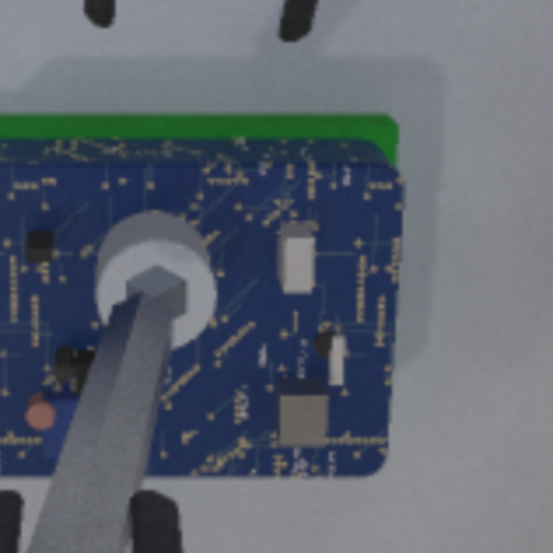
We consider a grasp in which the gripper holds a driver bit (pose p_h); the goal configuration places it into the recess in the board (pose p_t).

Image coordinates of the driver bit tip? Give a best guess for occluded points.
x=143, y=321

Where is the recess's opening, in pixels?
x=156, y=297

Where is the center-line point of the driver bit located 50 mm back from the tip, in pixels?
x=84, y=531

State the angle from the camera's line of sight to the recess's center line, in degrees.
24°

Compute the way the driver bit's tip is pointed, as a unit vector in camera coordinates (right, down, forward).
[0.15, -0.25, 0.96]

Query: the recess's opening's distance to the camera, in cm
18.7 cm

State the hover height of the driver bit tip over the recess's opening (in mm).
13.7 mm

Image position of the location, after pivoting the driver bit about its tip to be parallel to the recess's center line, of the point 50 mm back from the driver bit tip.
x=158, y=534

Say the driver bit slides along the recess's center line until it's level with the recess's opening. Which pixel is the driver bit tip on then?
x=140, y=283

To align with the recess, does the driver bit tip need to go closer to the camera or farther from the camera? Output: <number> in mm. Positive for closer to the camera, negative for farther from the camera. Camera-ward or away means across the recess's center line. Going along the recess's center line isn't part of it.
-2.5

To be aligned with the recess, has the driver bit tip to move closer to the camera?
No
